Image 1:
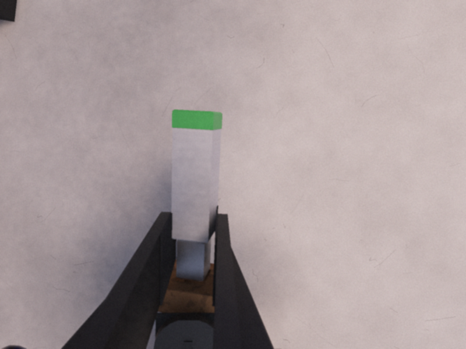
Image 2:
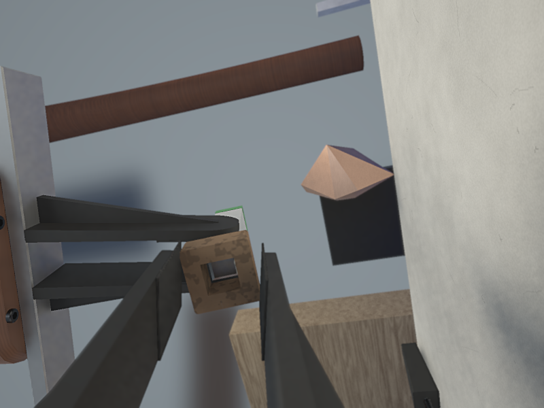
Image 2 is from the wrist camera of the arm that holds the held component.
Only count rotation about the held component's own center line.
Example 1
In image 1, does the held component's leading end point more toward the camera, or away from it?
Toward
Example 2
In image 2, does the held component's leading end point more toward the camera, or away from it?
Away
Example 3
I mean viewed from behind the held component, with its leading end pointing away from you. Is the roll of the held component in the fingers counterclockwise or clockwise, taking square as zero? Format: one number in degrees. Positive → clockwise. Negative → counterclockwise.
-14
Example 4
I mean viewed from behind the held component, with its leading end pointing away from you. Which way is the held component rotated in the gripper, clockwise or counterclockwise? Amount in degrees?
Counterclockwise, 14 degrees
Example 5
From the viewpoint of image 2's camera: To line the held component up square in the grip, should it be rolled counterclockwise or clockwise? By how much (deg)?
Clockwise, 14 degrees
